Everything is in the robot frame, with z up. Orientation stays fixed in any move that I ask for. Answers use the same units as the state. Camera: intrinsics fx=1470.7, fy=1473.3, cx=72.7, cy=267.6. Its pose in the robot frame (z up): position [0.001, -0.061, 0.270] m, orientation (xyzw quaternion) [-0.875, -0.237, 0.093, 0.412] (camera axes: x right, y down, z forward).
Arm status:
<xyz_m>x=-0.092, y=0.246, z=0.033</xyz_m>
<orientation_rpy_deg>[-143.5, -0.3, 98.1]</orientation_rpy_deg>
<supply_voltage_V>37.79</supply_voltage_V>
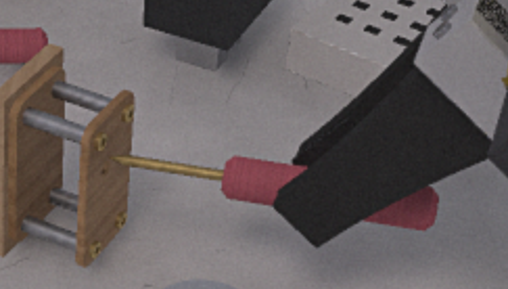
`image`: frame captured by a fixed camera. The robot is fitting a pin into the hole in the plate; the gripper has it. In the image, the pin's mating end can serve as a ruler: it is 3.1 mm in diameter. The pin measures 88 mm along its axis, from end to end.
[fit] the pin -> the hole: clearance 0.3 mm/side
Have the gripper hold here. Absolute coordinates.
x=-0.092, y=0.246, z=0.033
